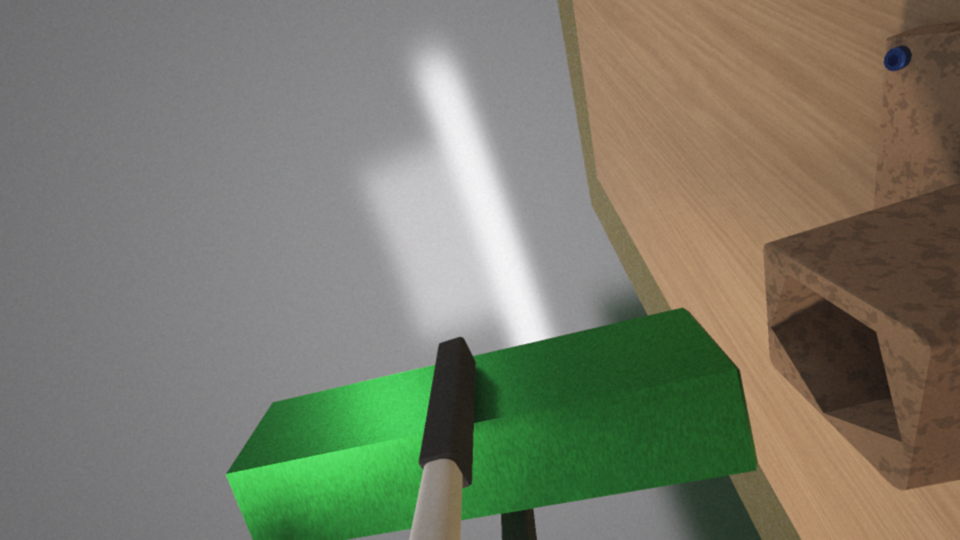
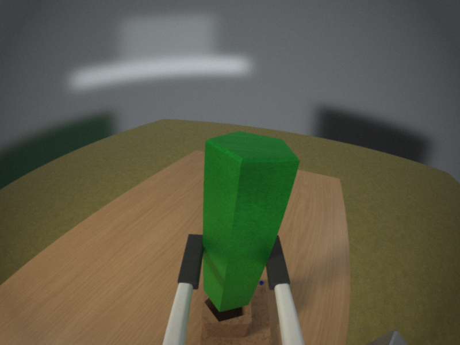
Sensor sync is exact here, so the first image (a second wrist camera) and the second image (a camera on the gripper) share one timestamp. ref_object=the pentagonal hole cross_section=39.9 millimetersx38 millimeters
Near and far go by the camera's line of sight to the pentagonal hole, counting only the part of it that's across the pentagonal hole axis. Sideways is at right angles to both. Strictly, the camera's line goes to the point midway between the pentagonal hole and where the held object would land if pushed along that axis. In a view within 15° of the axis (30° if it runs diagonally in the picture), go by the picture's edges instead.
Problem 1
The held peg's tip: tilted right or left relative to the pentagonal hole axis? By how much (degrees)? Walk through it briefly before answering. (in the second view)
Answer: Tip at (228, 292)
50 mm back along its center line: (234, 258)
If it were straight, that would be at (228, 258)
The difference has a component of 6.3 px right
At about 1.59 px/mm, that's 6.3 / 1.59 = 4.0 mm
Its rear end leans asin(4.0 / 50) = 5° that way, so its tip points left
So: 5 deg left

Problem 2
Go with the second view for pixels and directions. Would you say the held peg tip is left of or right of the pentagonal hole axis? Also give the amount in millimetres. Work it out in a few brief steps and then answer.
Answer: Tip at (228, 292), pentagonal hole at (226, 303)
Gap along the axis ≈ 26.5 mm
Pushed straight in, it lands at (227, 304)
Its miss has a component of 1.0 px right
Scale that way ≈ 1.08 px/mm
Offset = 1.0 / 1.08 = 0.9 mm
So: 0.9 mm right

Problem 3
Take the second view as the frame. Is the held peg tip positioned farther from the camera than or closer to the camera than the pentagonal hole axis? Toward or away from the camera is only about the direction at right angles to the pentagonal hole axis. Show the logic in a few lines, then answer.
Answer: The second view: tip at (228, 292), pentagonal hole at (226, 303)
The first view: tip at (713, 384), pentagonal hole at (824, 354)
Let g be the gap along the axis, d the offset away from the second view's camera, and s the offset to the right in the second view
s ≈ 0.9 mm
In the second view it looks 9.5 mm out along the axis: 0.39 g + 0.92 d - 0.01 s = 9.5
In the first view it looks 23.2 mm out along the axis: 0.9 g + 0.29 d - 0.33 s = 23.2
Solving: g = 26.4 mm, d = -0.8 mm
So: Closer
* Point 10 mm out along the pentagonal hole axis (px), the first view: (780, 366)
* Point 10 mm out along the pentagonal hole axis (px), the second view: (226, 299)
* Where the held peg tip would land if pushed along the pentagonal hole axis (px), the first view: (827, 354)
